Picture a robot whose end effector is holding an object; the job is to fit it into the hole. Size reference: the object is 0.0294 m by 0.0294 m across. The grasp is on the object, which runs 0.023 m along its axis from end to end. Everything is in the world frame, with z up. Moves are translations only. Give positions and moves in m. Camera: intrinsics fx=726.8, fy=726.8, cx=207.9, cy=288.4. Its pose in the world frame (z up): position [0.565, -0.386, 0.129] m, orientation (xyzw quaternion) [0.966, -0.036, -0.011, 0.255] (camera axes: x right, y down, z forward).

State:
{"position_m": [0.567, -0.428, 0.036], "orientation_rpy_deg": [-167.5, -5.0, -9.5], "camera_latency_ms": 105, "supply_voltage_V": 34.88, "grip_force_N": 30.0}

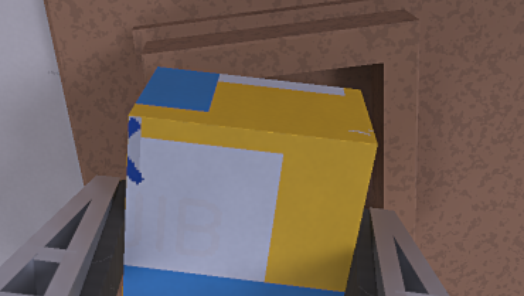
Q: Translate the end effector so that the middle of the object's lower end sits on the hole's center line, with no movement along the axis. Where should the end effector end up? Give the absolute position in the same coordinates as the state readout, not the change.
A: [0.574, -0.430, 0.036]
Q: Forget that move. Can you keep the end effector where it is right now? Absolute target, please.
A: [0.567, -0.428, 0.036]
